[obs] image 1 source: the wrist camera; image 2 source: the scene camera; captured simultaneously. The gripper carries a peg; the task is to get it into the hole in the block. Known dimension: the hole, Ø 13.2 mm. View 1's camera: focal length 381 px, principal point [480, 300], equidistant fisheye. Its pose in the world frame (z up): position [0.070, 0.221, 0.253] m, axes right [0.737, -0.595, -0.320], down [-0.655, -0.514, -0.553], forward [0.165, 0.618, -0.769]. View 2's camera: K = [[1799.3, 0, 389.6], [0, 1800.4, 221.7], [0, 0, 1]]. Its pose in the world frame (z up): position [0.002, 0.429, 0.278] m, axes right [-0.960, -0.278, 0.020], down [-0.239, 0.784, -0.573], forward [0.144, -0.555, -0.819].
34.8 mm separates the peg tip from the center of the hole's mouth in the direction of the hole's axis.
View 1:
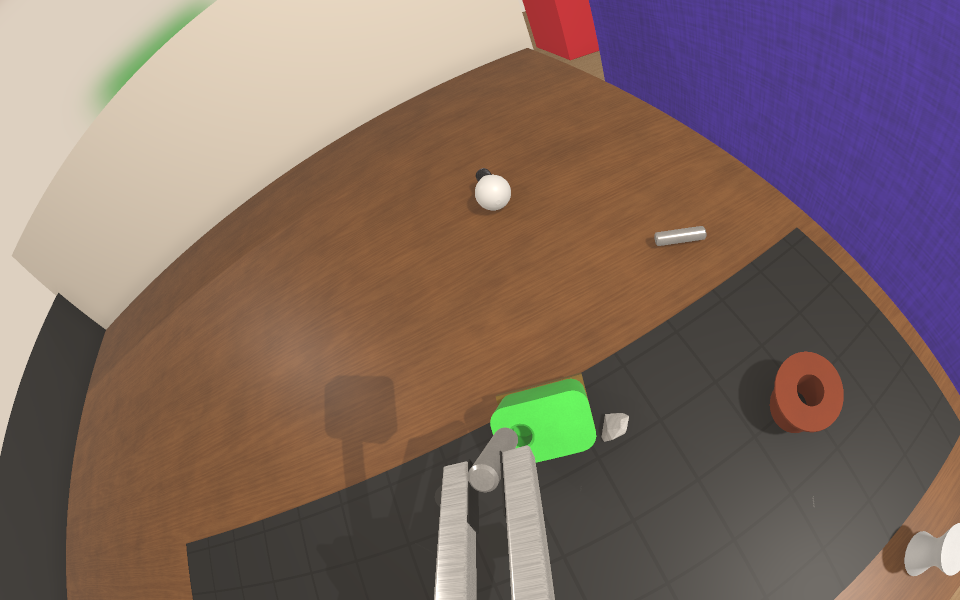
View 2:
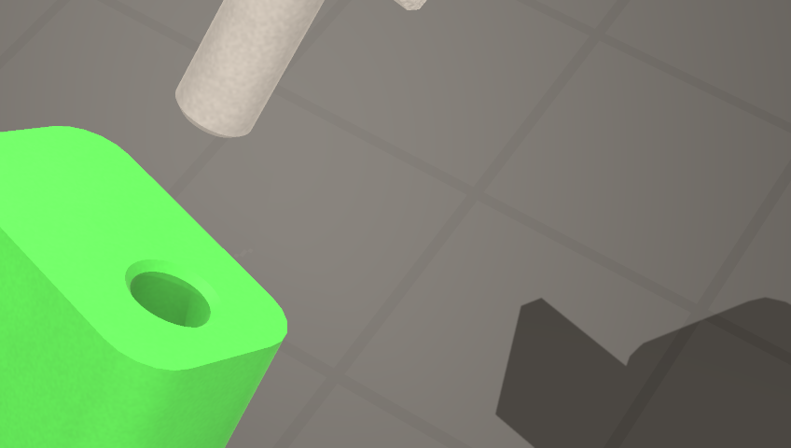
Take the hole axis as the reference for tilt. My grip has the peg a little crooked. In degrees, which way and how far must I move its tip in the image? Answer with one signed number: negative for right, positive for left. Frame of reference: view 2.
-2.7°
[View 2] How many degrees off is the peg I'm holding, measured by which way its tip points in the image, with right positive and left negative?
-2.7°
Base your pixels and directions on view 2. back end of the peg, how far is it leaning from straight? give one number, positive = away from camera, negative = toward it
-1.7°
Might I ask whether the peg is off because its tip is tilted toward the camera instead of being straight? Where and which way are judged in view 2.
No
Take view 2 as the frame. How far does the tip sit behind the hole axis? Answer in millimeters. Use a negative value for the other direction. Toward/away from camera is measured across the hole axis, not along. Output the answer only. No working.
-9.7
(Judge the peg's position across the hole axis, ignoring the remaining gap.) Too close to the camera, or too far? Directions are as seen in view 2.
Too close.
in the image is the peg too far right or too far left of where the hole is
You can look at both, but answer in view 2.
too far left
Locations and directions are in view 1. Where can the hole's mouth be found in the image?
[520, 436]
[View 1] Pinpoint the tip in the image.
[506, 438]
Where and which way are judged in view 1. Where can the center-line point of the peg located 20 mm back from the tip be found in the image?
[497, 454]
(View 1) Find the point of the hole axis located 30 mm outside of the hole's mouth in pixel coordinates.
[514, 456]
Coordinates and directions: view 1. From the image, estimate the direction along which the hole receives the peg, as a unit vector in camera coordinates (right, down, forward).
[0.20, 0.02, 0.98]
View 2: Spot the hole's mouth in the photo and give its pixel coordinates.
[174, 292]
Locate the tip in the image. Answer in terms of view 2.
[210, 116]
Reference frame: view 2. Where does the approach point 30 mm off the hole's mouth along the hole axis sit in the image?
[252, 135]
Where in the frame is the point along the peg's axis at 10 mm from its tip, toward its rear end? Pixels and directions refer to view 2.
[241, 59]
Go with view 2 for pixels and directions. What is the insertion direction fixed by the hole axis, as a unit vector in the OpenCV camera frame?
[-0.43, 0.78, 0.46]
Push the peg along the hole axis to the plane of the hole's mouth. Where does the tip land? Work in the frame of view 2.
[119, 306]
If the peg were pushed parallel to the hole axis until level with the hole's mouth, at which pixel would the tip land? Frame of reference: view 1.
[514, 418]
